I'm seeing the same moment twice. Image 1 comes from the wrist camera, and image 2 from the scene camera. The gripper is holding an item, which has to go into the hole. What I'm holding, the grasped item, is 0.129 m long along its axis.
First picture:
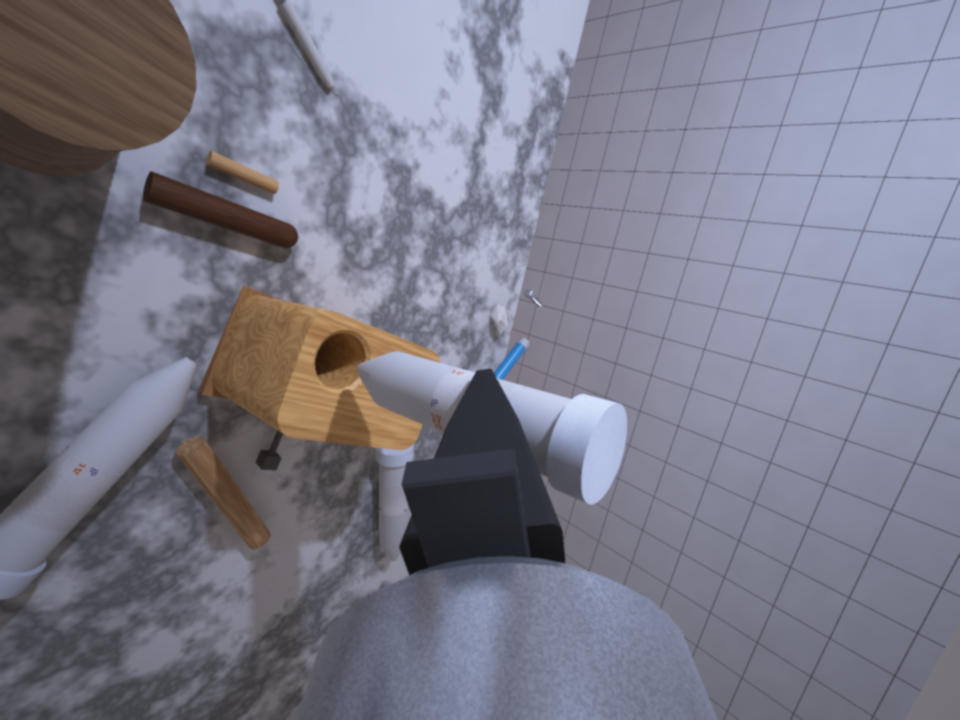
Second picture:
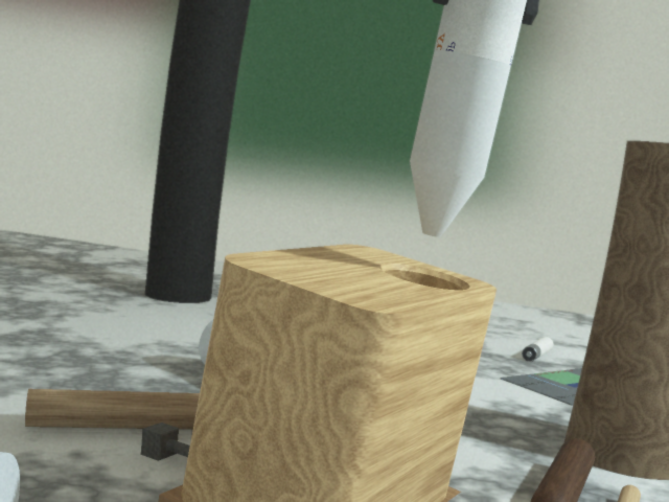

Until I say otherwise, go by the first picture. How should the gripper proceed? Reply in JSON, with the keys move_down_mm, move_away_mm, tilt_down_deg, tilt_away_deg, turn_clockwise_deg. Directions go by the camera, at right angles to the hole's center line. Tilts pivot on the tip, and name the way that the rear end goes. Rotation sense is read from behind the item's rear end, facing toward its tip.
{"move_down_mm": -0.4, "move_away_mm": -1.0, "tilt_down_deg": 0, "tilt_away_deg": 0, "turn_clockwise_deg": 0}
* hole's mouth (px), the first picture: (343, 362)
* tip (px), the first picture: (362, 369)
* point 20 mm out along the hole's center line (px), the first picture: (366, 369)
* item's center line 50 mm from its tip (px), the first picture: (431, 393)
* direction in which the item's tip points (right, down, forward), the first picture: [-0.76, -0.19, 0.62]
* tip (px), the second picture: (431, 234)
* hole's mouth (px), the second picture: (424, 276)
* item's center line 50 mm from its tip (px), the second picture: (463, 97)
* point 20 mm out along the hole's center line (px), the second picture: (436, 223)
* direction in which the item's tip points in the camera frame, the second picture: [-0.20, 0.96, 0.18]
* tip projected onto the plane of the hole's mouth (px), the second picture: (422, 276)
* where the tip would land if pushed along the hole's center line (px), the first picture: (345, 363)
